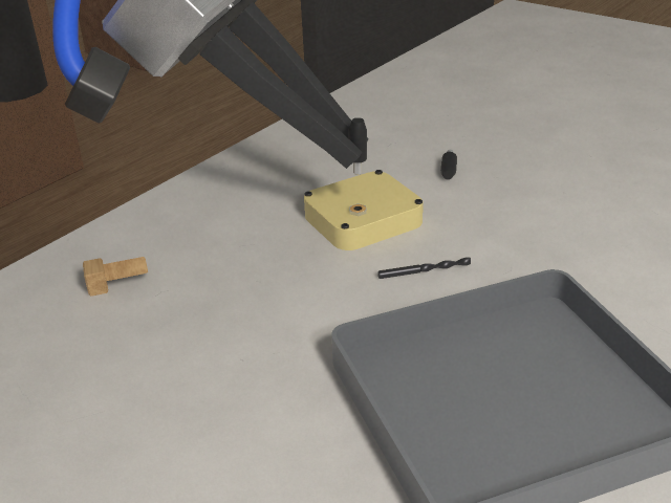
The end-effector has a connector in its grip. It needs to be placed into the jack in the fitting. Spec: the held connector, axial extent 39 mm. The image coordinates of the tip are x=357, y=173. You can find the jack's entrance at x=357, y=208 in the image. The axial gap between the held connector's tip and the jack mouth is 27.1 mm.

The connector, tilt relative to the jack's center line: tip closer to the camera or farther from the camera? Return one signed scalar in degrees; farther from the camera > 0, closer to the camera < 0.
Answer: 1
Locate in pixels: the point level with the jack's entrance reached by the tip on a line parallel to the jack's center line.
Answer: x=358, y=208
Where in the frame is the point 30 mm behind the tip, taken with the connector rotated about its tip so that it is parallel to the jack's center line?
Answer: x=356, y=132
